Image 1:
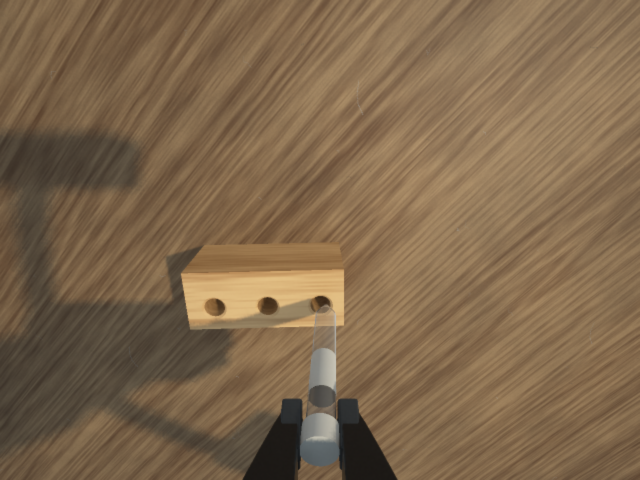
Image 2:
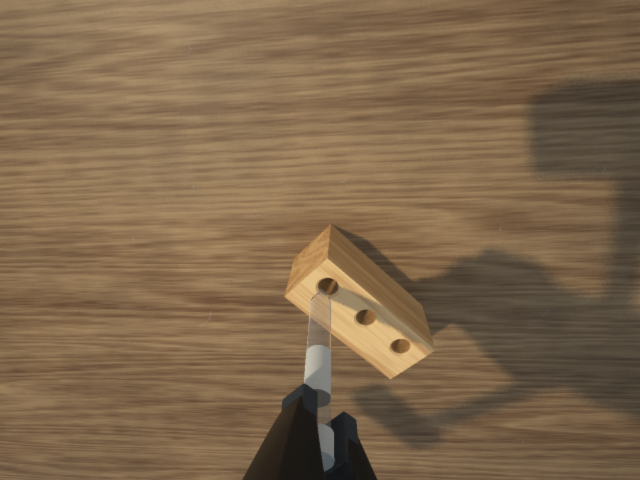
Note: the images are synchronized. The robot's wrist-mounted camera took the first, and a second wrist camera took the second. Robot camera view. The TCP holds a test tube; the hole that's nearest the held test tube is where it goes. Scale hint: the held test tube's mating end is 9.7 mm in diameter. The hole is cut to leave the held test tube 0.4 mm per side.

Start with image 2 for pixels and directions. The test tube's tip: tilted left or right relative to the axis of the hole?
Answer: left
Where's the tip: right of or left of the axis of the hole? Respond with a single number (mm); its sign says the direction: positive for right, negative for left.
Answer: -3
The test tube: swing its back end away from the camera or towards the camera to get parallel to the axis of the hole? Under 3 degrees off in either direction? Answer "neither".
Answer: neither
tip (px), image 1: (326, 306)
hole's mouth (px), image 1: (320, 305)
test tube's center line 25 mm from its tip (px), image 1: (324, 336)
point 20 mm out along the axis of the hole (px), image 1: (321, 328)
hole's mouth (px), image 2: (328, 287)
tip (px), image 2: (321, 291)
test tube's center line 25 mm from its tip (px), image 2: (319, 327)
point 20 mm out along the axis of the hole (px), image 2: (326, 313)
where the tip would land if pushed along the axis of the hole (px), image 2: (321, 286)
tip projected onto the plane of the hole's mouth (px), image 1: (325, 302)
